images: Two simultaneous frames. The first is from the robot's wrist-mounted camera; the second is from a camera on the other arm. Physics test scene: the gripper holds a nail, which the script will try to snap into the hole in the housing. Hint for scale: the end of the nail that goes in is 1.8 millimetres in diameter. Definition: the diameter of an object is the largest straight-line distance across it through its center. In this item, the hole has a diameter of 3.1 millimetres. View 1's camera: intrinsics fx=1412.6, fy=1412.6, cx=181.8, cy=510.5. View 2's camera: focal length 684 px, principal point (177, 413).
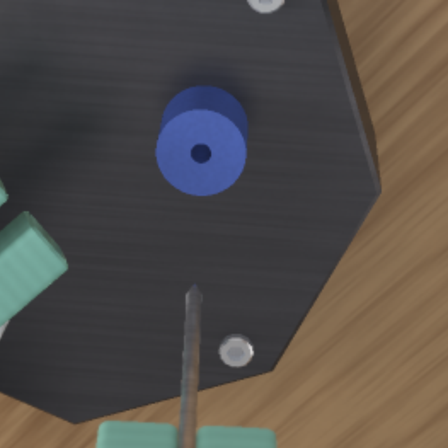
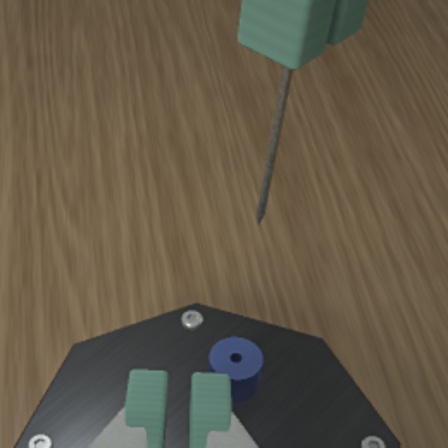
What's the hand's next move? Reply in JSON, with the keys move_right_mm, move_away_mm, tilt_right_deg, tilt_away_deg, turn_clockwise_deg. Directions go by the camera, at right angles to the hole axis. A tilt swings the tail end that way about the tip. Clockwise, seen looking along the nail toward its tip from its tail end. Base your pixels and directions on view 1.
{"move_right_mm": -1.5, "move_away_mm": 0.2, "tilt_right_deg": -2, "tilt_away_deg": -1, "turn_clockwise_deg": 0}

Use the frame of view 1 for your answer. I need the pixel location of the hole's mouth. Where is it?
(200, 153)

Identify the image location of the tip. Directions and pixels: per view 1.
(194, 284)

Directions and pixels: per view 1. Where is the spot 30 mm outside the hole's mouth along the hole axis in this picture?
(188, 242)

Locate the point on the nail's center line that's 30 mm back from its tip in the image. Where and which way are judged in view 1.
(188, 419)

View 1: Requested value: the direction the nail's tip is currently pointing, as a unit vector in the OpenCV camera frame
[0.03, -0.61, 0.79]

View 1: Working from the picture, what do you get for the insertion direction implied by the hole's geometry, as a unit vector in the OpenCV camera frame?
[0.07, -0.59, 0.80]

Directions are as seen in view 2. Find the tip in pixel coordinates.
(258, 224)

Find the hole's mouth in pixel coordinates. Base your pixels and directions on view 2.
(236, 357)

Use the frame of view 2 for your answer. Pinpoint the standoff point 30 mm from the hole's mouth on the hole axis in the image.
(248, 271)

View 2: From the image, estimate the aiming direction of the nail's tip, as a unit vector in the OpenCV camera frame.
[-0.05, 0.56, 0.83]

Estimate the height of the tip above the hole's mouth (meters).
0.0418 m

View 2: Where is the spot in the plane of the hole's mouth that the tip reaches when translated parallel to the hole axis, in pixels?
(239, 354)

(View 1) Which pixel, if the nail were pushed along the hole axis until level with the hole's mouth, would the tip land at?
(211, 153)

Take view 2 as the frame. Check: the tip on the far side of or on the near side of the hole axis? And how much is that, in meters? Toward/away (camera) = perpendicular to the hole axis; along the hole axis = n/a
Far side, 0.0013 m
